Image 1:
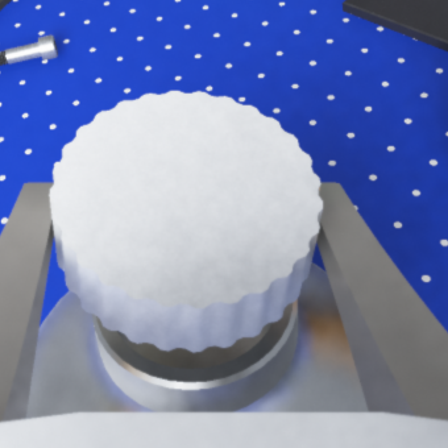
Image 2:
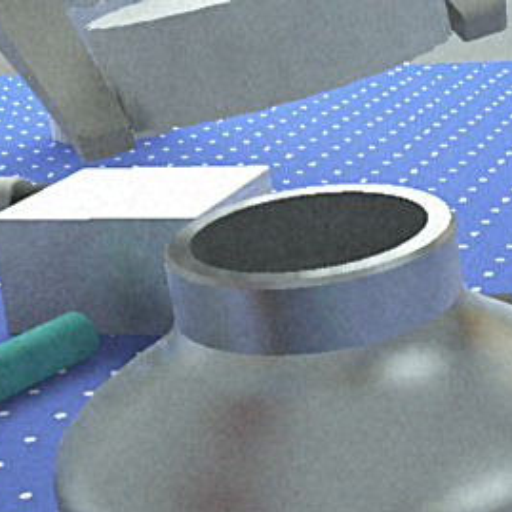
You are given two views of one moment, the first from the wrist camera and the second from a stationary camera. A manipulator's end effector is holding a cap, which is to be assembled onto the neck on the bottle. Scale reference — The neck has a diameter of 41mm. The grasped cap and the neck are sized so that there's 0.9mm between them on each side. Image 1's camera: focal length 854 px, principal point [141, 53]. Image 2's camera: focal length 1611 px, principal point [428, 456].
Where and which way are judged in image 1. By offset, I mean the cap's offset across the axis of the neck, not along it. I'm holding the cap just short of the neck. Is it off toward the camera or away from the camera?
It's off toward the camera.
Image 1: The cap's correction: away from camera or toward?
Away from the camera.
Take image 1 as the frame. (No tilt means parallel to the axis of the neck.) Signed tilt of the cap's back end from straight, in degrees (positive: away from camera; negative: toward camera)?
-7°
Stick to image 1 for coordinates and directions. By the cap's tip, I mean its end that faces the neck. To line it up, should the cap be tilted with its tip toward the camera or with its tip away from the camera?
Tilt it 7° with its tip toward the camera.
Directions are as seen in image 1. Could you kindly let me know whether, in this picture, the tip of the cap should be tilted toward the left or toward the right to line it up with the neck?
The tip should be tilted toward the right.
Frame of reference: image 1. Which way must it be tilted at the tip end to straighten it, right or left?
right
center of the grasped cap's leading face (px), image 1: [183, 232]
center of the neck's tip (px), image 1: [192, 294]
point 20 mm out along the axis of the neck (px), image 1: [184, 224]
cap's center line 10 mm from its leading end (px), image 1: [185, 198]
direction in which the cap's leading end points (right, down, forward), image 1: [0.00, 0.74, 0.68]
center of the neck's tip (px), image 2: [309, 229]
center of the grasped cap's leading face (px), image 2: [284, 77]
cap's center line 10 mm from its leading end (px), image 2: [263, 3]
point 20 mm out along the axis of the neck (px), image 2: [288, 86]
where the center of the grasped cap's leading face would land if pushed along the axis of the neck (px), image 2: [305, 223]
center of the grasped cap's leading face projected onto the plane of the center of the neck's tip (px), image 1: [191, 305]
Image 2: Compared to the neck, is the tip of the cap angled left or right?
Right.
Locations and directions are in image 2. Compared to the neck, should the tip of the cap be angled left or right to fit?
Left.
